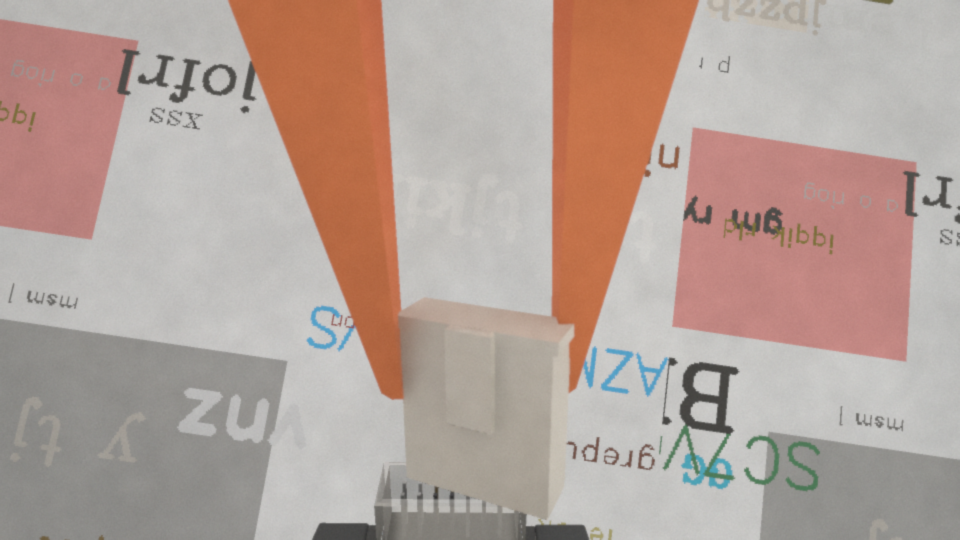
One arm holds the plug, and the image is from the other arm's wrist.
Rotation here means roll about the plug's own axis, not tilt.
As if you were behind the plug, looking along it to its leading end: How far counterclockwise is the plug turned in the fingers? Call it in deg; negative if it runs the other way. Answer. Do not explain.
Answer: -25

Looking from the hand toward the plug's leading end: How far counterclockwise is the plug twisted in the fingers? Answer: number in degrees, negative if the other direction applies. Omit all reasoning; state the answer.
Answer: -25

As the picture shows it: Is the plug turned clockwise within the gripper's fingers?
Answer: yes

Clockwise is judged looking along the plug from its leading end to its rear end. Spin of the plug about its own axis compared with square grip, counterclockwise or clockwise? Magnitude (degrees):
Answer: counterclockwise, 25°
